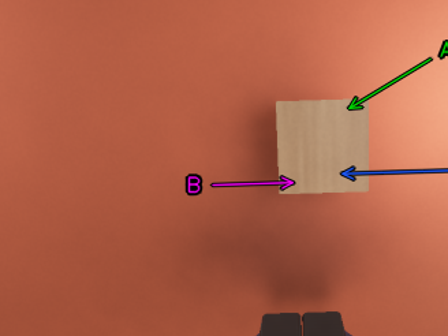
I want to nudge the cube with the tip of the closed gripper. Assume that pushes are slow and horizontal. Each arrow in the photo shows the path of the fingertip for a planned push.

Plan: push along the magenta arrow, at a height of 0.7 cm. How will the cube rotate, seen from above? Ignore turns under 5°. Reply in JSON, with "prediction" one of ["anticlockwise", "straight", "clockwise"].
{"prediction": "anticlockwise"}
